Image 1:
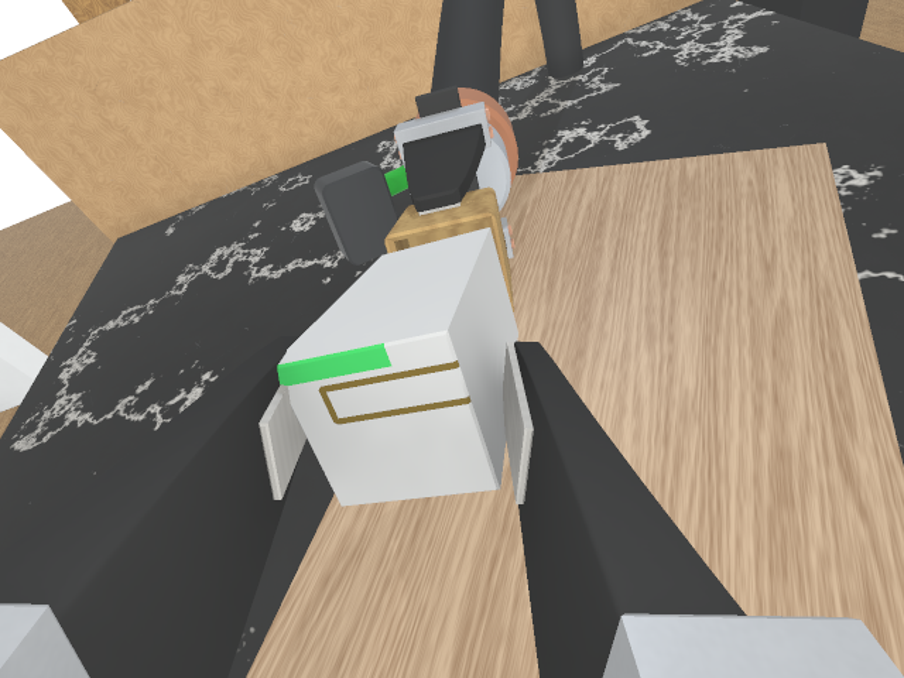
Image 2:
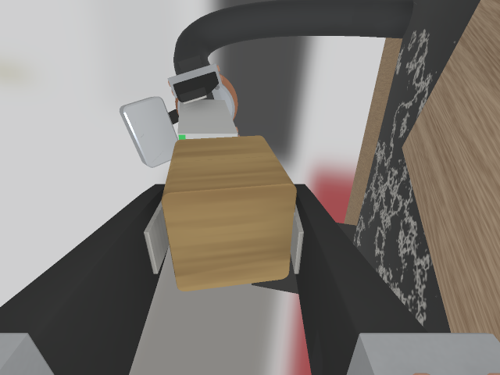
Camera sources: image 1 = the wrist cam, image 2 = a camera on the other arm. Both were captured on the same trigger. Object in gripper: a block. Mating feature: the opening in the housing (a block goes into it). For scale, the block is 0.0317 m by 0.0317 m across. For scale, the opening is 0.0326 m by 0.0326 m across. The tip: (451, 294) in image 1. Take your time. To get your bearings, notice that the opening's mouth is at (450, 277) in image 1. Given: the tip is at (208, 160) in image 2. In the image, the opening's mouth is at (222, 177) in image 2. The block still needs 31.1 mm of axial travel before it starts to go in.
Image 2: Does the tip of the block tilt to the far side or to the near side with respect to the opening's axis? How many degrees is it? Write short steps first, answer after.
Tip at (208, 160)
50 mm back along its center line: (204, 127)
If it were straight, that would be at (206, 133)
The difference has a component of 6.3 px to the near side
At about 1.37 px/mm, that's 6.3 / 1.37 = 4.6 mm
Its back end leans asin(4.6 / 50) = 5° that way, so its tip points to the far side
=> far side, 5 deg
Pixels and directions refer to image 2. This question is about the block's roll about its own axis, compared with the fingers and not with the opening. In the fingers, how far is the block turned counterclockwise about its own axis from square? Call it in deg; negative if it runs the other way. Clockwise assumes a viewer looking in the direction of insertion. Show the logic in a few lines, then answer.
Across its tip, its midline runs from (180, 161) to (235, 159)
Square in the fingers, that would run from (182, 168) to (234, 152)
So it's rolled about 18° counterclockwise
=> 18
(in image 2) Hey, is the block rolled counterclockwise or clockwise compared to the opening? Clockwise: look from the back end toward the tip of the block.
counterclockwise
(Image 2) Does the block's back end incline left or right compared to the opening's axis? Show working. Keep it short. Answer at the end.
Tip at (208, 160)
50 mm back along its center line: (204, 127)
If it were straight, that would be at (206, 133)
The difference has a component of 2.0 px left
At about 1.41 px/mm, that's 2.0 / 1.41 = 1.4 mm
Its back end leans asin(1.4 / 50) = 2° that way, so its tip points right
=> left
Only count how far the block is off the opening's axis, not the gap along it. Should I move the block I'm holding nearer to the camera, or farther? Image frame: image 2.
I should move it nearer.
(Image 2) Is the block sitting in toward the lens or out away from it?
out
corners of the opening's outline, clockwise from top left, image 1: (393, 242), (487, 222), (505, 311), (418, 327)
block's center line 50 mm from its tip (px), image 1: (407, 386)
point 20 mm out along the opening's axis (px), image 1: (445, 300)
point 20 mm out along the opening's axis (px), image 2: (220, 160)
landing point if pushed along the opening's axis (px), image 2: (210, 186)
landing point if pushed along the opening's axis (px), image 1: (458, 259)
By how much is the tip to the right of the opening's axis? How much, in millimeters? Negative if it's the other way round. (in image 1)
1.2
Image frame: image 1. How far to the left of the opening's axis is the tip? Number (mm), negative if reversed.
-1.2
